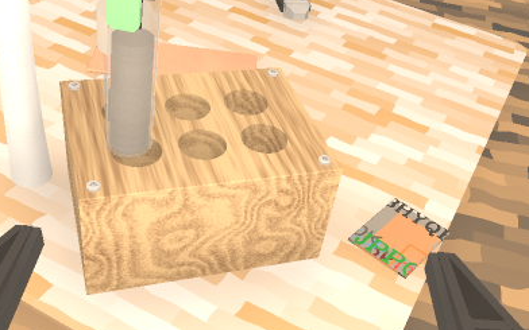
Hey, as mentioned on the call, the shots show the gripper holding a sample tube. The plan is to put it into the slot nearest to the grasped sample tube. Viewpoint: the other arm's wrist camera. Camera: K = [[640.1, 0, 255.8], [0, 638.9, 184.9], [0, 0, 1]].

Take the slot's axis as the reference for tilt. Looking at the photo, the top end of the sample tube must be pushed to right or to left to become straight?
left
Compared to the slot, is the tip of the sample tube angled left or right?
Left.
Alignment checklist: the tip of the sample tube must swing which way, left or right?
right
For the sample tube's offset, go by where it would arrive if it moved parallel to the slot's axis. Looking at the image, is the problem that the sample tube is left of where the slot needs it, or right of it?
It's left of it.
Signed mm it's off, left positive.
2.8 mm
